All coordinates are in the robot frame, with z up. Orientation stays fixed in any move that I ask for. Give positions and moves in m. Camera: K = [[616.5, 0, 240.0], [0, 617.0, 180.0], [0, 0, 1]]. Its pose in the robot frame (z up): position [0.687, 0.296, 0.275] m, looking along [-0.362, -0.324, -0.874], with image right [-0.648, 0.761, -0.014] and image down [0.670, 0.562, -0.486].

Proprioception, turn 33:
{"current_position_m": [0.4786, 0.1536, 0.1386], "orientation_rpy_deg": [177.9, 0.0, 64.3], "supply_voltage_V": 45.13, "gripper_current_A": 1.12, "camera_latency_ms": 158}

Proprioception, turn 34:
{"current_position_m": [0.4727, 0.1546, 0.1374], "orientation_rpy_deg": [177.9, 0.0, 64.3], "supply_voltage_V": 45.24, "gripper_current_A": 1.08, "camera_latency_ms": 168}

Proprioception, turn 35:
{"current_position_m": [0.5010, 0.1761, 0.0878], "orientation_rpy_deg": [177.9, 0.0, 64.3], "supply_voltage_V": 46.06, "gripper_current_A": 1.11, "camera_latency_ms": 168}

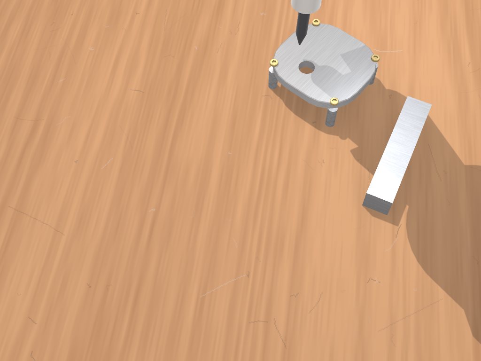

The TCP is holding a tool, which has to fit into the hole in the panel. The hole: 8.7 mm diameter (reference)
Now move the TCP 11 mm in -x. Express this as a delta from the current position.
[-0.0110, 0.0000, 0.0000]
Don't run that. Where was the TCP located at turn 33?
[0.4786, 0.1536, 0.1386]
